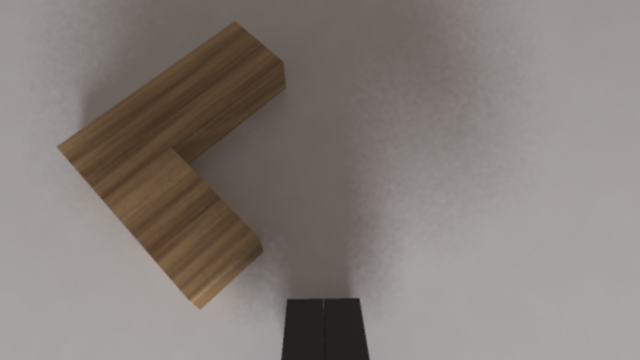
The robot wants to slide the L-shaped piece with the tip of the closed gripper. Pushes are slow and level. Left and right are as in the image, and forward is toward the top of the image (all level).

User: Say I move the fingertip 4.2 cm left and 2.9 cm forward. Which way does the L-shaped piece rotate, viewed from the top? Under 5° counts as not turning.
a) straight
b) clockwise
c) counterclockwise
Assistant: b
